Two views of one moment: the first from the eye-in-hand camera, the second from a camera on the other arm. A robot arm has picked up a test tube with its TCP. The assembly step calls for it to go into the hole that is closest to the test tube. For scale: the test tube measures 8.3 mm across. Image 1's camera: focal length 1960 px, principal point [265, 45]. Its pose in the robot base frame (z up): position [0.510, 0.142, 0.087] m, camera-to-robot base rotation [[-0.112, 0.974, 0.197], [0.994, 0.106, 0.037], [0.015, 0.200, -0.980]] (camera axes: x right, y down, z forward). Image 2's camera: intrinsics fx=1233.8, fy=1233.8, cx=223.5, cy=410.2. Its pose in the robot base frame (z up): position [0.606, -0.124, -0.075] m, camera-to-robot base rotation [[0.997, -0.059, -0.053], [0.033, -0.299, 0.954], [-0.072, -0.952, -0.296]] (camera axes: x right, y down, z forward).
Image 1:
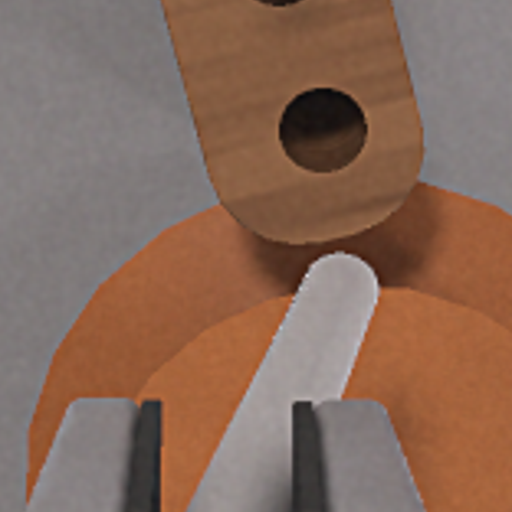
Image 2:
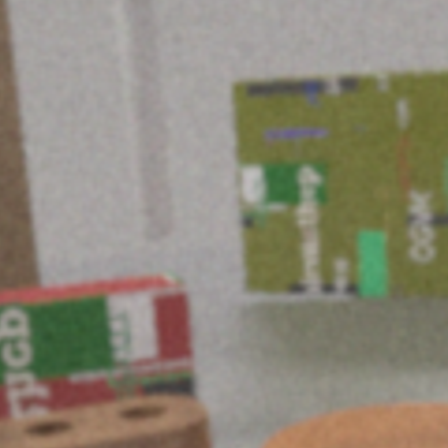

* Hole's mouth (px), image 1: [322, 130]
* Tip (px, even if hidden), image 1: [342, 286]
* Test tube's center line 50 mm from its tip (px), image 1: [263, 464]
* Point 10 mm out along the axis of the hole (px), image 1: [326, 149]
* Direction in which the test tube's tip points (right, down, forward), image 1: [0.17, -0.19, 0.97]
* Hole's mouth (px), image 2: [143, 412]
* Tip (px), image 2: [157, 233]
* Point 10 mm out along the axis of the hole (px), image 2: [139, 372]
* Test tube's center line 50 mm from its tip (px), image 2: [135, 11]
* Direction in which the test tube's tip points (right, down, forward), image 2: [0.07, 0.88, 0.47]
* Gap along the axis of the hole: 42.9 mm
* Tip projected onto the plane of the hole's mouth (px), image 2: [172, 409]
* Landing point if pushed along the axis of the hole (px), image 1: [325, 182]
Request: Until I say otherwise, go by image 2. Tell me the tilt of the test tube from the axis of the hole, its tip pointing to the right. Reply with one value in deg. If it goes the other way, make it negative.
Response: 1
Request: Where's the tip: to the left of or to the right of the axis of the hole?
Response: Right
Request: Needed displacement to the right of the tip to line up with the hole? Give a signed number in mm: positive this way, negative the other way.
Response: -7.1
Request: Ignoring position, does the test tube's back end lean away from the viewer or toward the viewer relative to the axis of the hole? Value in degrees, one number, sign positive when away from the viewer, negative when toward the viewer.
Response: -11
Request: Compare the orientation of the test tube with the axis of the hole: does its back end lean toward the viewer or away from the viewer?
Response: Toward
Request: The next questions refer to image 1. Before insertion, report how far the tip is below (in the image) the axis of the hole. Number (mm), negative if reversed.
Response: 7.1
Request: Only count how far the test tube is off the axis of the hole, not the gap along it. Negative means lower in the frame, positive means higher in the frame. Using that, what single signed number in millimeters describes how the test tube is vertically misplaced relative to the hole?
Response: -7.1 mm
